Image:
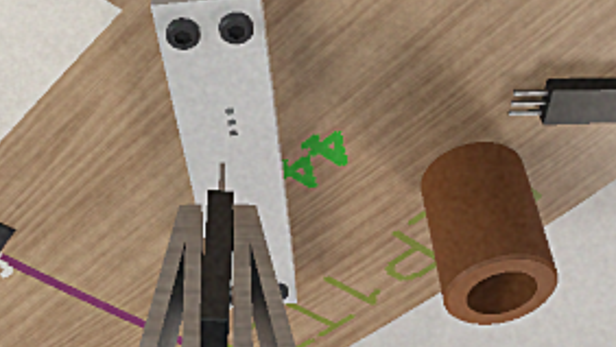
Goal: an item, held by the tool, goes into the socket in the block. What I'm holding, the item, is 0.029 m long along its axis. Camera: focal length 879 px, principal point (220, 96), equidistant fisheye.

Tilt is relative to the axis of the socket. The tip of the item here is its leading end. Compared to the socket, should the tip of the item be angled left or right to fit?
Left.

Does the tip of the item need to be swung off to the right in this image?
No.

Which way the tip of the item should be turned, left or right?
It should be turned to the left.

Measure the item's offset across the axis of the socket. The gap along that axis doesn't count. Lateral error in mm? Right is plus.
-1.5 mm

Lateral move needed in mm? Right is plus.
1.5 mm

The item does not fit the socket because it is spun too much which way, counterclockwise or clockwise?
clockwise

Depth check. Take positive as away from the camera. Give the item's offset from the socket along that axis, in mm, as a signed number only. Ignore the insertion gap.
-6.5

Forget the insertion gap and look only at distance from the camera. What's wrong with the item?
Too close to the camera.
